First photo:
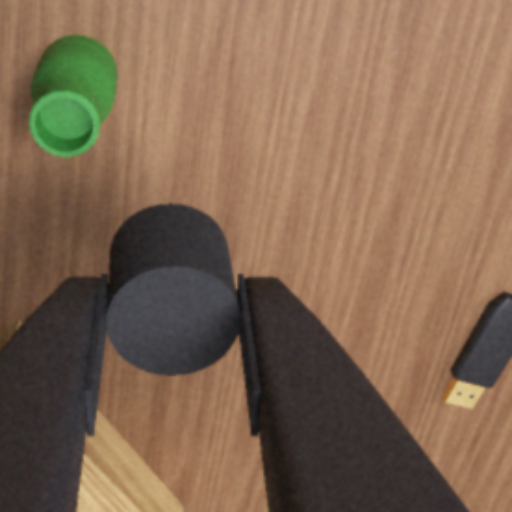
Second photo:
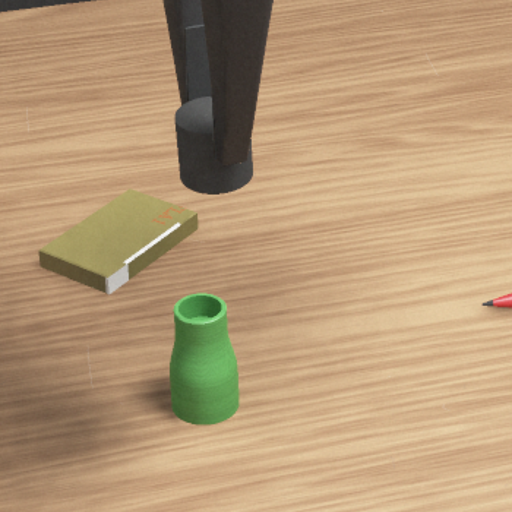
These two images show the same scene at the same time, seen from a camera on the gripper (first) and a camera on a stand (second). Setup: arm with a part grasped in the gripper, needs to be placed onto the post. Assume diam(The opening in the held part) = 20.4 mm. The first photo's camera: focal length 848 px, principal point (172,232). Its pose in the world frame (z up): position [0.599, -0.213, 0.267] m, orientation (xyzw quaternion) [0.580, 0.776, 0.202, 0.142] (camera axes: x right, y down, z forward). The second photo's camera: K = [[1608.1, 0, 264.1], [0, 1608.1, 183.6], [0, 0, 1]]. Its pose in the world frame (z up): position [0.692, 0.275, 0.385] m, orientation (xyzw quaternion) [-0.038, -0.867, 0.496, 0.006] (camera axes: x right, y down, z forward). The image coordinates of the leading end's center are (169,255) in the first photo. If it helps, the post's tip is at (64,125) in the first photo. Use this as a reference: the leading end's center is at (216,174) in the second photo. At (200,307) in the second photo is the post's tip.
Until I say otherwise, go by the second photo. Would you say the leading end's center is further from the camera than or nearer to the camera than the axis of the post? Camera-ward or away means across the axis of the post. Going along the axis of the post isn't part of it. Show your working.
The second photo: leading end at (216,174), post at (200,307)
The first photo: leading end at (169,255), post at (64,125)
Let g be the gap along the axis, d the offset away from the second photo's camera, and s the offset to the right in the second photo
s ≈ 8.4 mm
In the second photo it looks 43.6 mm out along the axis: 0.82 g + 0.57 d = 43.6
In the first photo it looks 27.2 mm across the axis (right is positive): -1.0 d = 27.2
Solving: g = 72.1 mm, d = -27.2 mm
Final answer: Nearer
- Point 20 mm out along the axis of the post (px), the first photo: (56,153)
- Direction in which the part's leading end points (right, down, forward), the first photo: [-0.04, -0.51, 0.86]
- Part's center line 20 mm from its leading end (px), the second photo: (212,123)
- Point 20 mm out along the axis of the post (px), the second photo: (197,262)
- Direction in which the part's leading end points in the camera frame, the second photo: [0.05, 0.84, 0.54]
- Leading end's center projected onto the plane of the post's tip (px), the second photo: (225,350)
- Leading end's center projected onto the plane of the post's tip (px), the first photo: (166,125)
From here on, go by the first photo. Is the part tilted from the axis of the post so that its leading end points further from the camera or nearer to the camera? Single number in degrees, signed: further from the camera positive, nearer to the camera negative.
-2
